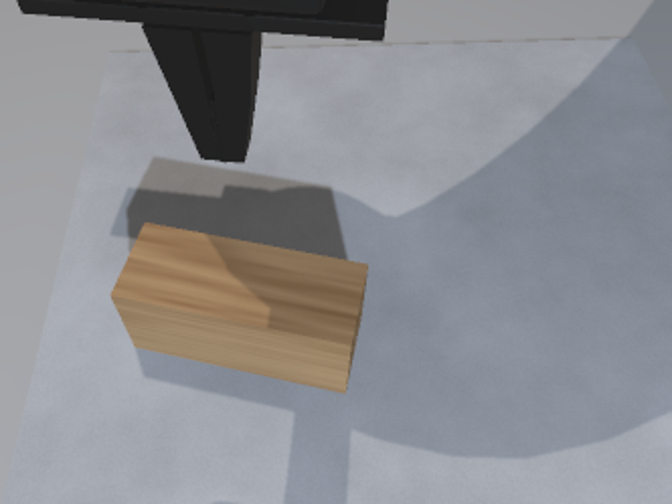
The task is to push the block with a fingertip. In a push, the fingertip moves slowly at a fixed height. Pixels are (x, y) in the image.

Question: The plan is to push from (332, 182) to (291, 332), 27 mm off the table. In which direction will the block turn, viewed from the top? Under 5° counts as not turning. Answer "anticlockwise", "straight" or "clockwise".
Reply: clockwise
